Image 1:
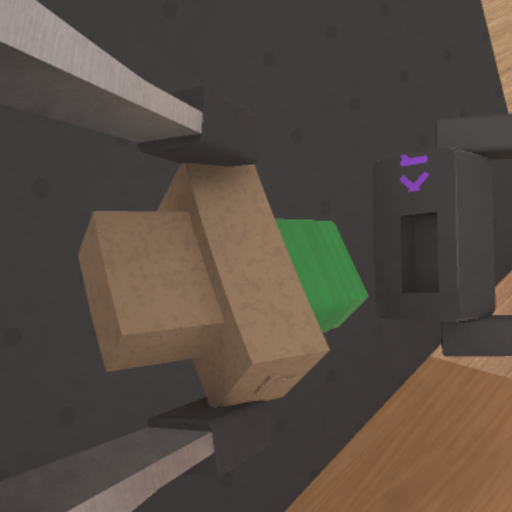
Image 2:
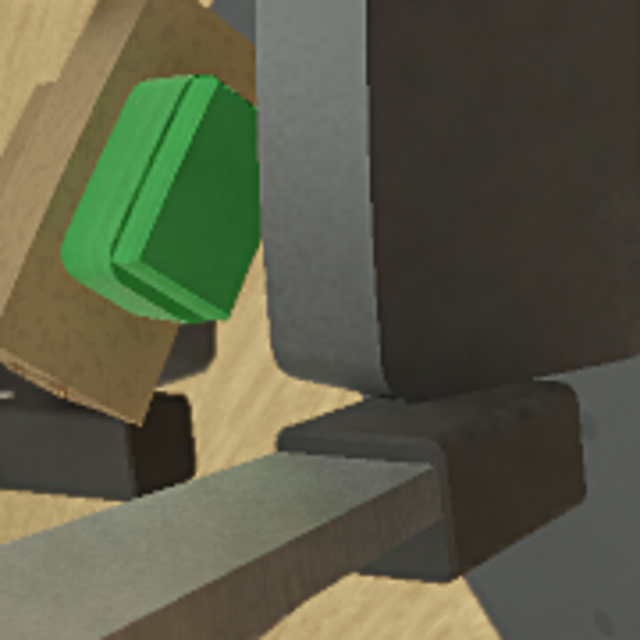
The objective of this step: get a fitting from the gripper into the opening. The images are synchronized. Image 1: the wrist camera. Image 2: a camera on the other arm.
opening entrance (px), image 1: (419, 253)
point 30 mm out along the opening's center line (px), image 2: (220, 149)
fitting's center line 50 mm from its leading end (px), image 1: (142, 288)
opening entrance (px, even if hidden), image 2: (379, 152)
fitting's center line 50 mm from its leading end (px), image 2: (57, 195)
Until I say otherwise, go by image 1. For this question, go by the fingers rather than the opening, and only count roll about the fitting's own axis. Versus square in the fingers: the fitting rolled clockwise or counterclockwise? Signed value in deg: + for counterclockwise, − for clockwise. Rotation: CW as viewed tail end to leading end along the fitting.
+32
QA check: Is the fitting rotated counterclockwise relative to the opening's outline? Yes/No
Yes
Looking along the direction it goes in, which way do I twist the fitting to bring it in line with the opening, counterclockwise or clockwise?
Twist it 32° clockwise.
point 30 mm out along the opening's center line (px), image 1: (338, 252)
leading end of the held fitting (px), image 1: (337, 274)
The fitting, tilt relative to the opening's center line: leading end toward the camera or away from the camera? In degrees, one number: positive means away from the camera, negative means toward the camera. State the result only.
-2
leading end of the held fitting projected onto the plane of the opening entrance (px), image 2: (383, 210)
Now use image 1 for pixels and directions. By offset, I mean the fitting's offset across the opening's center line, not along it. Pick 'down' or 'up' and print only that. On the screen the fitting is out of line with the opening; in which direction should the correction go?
up
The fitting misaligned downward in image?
Yes
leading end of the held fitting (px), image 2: (222, 199)
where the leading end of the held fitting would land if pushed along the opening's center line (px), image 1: (419, 271)
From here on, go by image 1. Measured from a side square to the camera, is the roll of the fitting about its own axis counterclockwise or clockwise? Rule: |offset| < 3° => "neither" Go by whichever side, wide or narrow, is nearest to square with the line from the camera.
counterclockwise
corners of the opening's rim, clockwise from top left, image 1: (400, 215), (437, 211), (439, 292), (402, 293)
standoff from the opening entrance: 3.02 cm
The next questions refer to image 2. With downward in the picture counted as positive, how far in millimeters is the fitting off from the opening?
+5.1 mm
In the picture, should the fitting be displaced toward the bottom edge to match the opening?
No
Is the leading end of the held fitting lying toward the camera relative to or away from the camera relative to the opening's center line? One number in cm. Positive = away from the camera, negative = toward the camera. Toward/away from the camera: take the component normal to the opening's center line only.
+0.06
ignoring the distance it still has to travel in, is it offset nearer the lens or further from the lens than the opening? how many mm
further from the lens, 0.6 mm
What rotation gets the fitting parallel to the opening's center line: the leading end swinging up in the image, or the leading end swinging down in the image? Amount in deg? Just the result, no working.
down, 1°
